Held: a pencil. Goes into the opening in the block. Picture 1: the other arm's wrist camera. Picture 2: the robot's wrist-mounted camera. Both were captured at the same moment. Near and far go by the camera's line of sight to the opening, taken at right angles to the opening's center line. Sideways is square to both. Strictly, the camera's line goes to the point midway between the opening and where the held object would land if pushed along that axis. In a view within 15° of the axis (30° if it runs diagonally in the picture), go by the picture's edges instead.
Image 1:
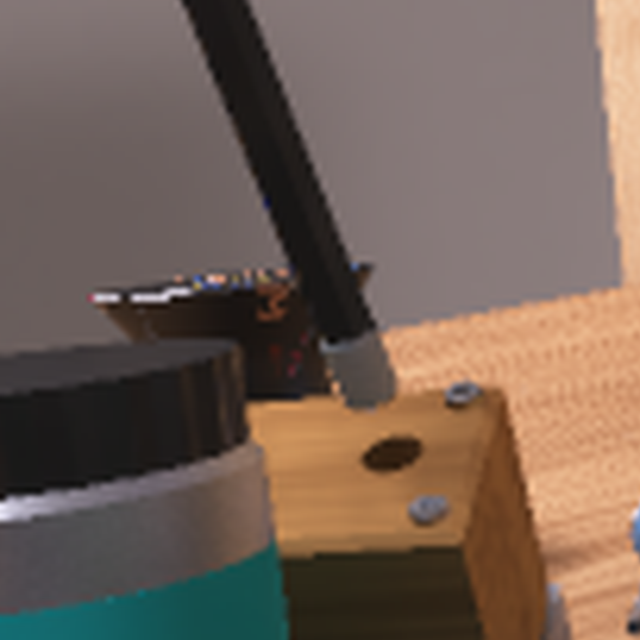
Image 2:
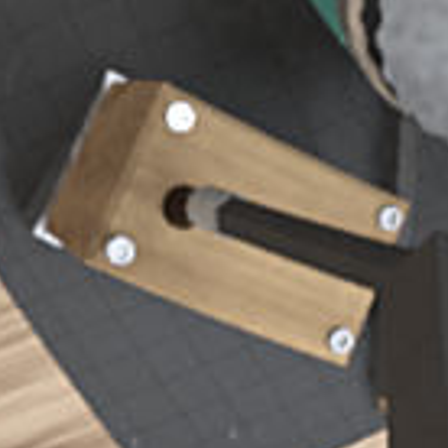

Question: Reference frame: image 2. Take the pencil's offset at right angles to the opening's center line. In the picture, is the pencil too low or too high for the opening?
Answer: It's too high in the picture.
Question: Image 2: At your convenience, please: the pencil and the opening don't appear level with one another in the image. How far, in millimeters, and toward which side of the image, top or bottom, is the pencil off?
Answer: Toward the top, 2 mm
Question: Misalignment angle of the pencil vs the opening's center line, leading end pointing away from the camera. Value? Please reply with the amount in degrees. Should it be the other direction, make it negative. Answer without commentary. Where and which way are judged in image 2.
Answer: -6
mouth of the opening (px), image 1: [392, 454]
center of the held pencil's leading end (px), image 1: [373, 398]
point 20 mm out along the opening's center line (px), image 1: [363, 348]
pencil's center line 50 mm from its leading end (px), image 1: [260, 113]
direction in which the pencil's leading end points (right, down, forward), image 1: [0.28, 0.80, 0.53]
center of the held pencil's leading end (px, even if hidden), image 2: [205, 206]
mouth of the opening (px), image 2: [183, 207]
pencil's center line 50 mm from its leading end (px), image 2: [340, 254]
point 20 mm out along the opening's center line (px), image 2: [216, 219]
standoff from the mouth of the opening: 12 mm
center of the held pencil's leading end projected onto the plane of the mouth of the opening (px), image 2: [186, 200]
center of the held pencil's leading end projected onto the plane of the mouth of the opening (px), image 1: [390, 460]
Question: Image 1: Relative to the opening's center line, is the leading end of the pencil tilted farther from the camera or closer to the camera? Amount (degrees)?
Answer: closer, 2°
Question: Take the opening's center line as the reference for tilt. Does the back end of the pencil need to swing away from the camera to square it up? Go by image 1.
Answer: No
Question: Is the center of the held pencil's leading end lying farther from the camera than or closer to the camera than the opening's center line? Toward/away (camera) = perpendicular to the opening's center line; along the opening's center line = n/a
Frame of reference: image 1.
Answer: closer
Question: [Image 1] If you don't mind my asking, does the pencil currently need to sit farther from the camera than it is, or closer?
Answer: farther
